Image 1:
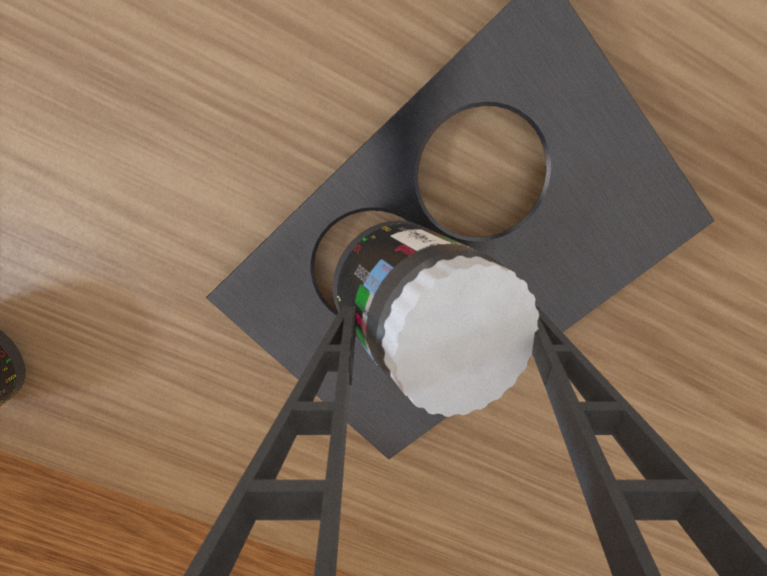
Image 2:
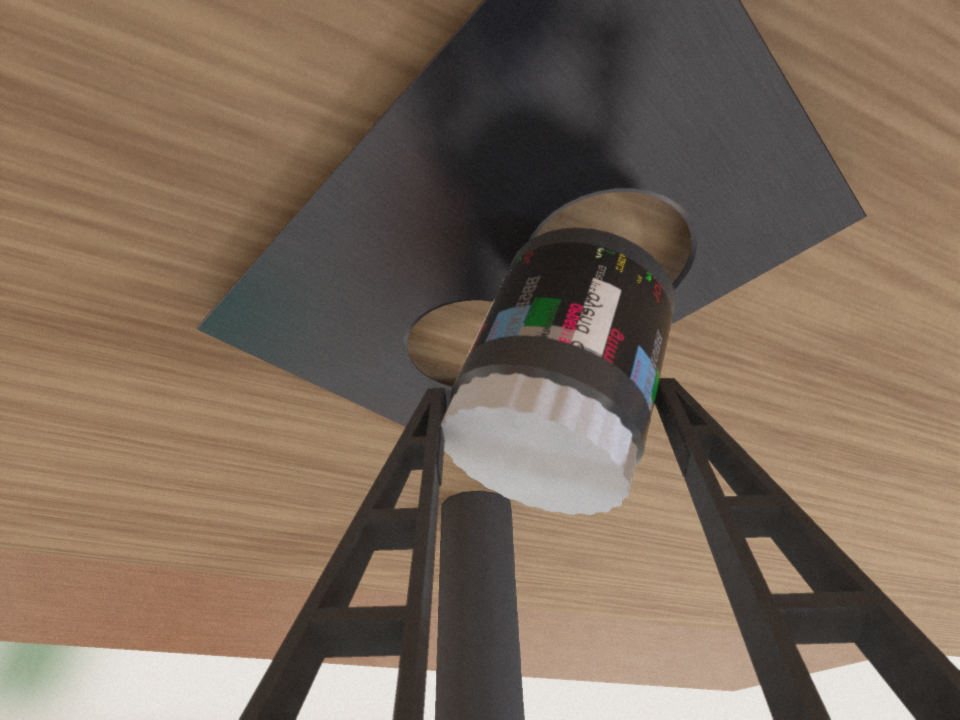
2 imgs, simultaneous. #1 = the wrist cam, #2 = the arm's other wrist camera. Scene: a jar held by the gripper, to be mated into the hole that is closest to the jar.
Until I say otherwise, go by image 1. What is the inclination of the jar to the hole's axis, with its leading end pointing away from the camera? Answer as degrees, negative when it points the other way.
1
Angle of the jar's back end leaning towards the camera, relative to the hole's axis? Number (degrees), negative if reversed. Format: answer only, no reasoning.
1
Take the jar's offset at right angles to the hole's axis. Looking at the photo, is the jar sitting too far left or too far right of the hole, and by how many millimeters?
Too far right, 10 mm
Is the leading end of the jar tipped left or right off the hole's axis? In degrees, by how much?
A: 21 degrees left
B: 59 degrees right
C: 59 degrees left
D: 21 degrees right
A
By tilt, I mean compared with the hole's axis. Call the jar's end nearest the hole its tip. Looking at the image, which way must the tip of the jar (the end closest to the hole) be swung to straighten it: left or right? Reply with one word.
right
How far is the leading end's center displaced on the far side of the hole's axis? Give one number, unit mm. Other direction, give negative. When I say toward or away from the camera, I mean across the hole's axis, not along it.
0
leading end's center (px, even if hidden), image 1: (391, 281)
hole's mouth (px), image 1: (373, 270)
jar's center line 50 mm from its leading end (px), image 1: (435, 315)
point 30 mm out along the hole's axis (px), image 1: (372, 289)
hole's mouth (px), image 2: (607, 262)
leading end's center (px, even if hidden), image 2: (589, 291)
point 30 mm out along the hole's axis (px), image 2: (620, 316)
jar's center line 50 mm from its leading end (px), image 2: (554, 393)
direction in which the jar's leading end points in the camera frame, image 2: [0.34, -0.75, 0.56]
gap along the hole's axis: 17 mm
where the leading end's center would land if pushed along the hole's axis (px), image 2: (583, 263)
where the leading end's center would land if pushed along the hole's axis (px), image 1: (390, 271)
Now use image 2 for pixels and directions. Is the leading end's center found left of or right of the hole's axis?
left
